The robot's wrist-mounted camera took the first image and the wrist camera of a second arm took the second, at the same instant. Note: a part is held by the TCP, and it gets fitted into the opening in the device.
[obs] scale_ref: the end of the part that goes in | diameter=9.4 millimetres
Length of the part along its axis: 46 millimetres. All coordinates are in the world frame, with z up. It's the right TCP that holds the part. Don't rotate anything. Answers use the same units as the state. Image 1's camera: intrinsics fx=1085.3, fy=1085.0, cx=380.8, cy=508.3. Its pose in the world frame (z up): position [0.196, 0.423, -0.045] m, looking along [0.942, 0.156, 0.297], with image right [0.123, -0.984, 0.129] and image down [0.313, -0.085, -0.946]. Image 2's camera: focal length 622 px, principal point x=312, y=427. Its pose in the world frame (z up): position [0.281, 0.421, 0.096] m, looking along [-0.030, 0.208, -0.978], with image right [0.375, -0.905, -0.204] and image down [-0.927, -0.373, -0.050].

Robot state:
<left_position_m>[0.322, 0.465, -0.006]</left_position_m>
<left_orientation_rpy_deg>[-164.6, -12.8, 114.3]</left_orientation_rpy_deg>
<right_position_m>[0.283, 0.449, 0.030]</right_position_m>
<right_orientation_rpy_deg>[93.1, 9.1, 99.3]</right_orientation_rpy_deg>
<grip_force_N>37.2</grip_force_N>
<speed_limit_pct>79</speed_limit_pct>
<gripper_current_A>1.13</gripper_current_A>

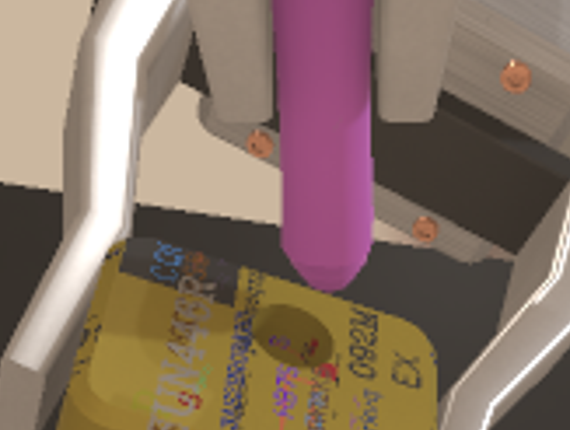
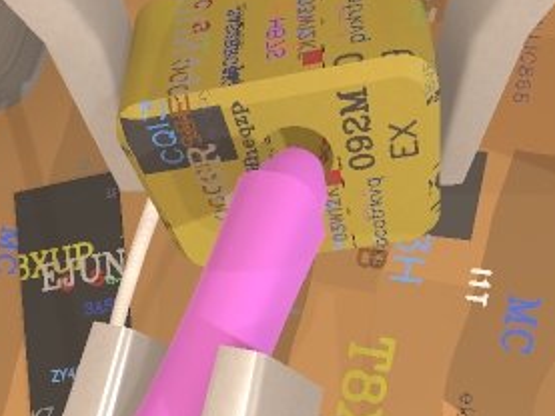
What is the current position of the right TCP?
[0.283, 0.449, 0.030]

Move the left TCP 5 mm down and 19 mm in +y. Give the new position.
[0.322, 0.484, -0.011]

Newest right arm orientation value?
[93.1, 9.1, 99.3]
